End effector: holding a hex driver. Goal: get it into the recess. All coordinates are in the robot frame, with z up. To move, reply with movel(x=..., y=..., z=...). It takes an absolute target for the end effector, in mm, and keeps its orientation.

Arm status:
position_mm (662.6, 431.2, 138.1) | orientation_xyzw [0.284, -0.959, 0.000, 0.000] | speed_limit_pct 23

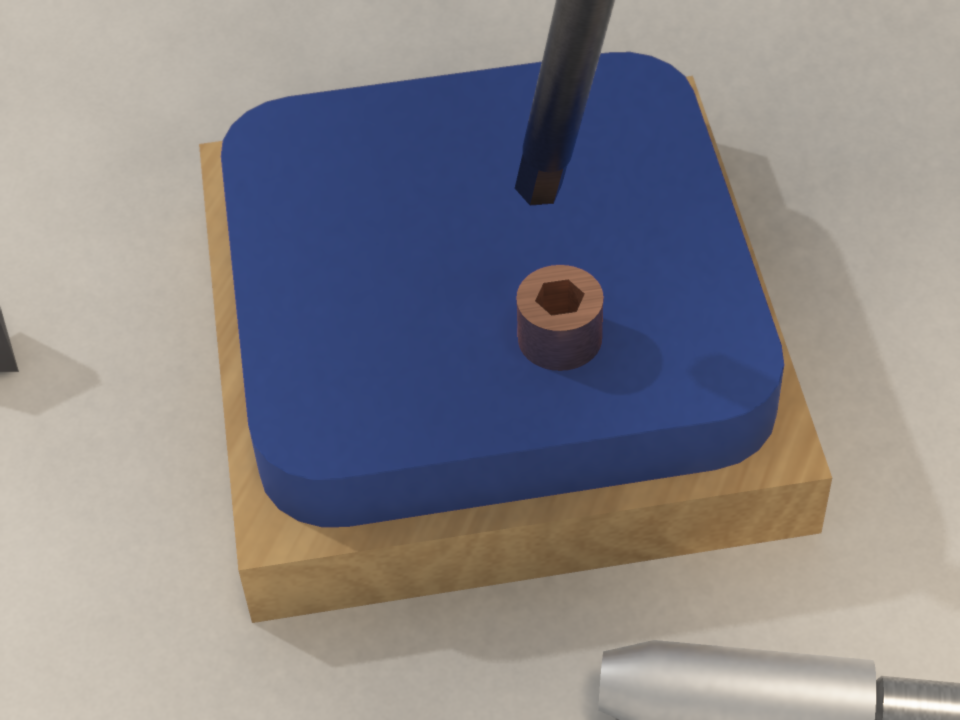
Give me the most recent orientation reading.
[0.284, -0.959, 0.000, 0.000]
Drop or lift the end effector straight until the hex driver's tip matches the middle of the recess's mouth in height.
movel(x=662.6, y=431.2, z=122.0)
